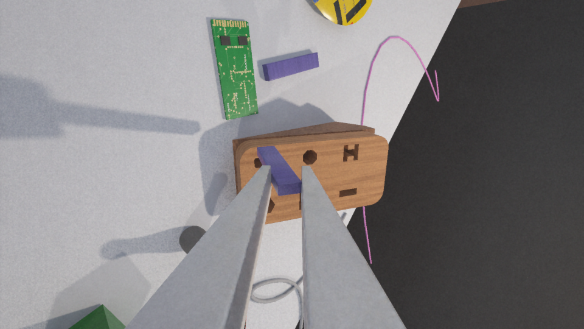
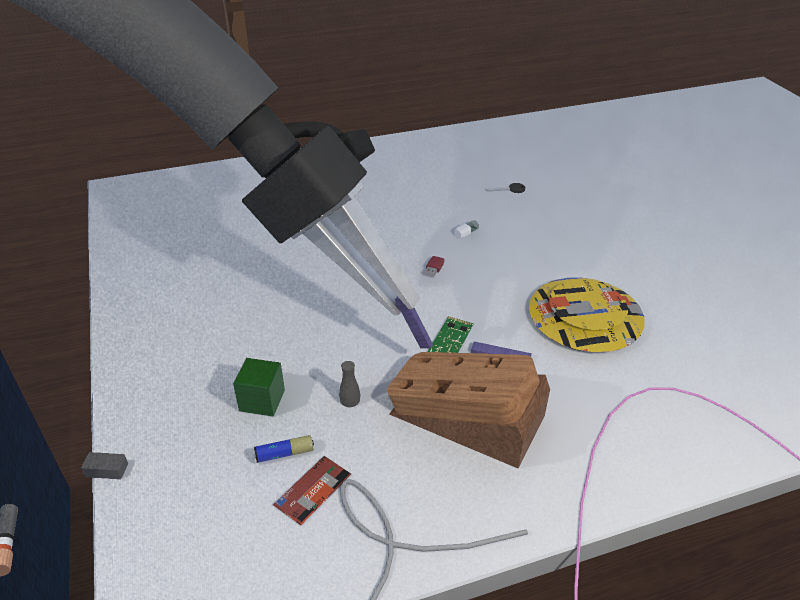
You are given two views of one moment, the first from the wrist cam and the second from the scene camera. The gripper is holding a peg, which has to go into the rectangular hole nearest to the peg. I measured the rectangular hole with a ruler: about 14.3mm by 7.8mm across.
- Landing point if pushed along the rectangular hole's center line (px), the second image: [429, 352]
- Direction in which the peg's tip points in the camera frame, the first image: [-0.29, -0.37, 0.88]
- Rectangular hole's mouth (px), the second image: [424, 359]
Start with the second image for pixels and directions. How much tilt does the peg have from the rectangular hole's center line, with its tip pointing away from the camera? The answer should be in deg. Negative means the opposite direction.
2
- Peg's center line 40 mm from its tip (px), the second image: [409, 314]
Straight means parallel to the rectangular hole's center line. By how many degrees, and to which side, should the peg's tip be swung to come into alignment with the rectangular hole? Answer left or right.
5 degrees, left
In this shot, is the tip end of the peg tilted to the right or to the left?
It's tilted to the right.
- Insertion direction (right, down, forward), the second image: [0.34, 0.82, 0.46]
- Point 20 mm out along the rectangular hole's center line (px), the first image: [271, 171]
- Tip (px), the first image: [265, 150]
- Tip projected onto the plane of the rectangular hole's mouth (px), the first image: [263, 147]
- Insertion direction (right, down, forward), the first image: [-0.33, -0.30, 0.89]
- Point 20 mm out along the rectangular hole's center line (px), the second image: [417, 343]
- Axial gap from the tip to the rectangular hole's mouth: 8 mm
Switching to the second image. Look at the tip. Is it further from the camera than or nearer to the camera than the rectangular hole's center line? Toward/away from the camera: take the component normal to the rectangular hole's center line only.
Further
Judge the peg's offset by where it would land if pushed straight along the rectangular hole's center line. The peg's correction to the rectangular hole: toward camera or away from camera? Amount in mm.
Toward camera, 8 mm.
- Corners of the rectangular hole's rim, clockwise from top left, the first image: [254, 158], [273, 156], [273, 166], [254, 168]
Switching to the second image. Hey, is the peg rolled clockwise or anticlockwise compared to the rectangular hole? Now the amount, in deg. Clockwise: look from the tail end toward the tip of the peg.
0°
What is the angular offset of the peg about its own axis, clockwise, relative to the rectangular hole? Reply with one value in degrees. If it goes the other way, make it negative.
0
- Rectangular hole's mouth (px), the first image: [264, 162]
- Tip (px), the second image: [426, 346]
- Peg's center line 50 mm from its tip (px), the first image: [285, 180]
